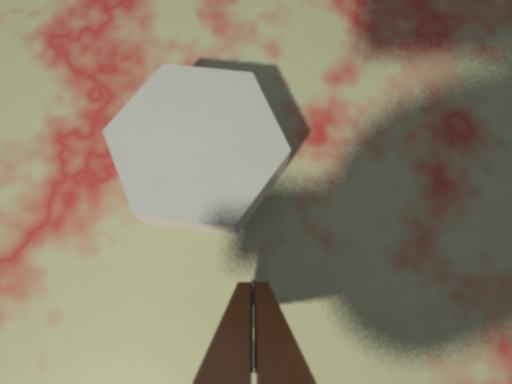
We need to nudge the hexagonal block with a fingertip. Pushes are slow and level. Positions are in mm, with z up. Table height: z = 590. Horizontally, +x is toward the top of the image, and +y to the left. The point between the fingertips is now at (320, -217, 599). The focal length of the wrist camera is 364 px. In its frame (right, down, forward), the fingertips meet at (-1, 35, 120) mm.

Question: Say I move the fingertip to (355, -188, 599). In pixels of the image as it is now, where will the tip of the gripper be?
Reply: (170, 196)

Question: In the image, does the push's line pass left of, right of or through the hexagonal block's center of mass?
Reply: Left of it

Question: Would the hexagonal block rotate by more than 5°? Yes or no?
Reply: Yes

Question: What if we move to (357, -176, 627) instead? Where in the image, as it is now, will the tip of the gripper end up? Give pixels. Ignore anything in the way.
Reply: (106, 165)

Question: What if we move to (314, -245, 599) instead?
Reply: (337, 317)

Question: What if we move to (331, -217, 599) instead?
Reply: (253, 266)
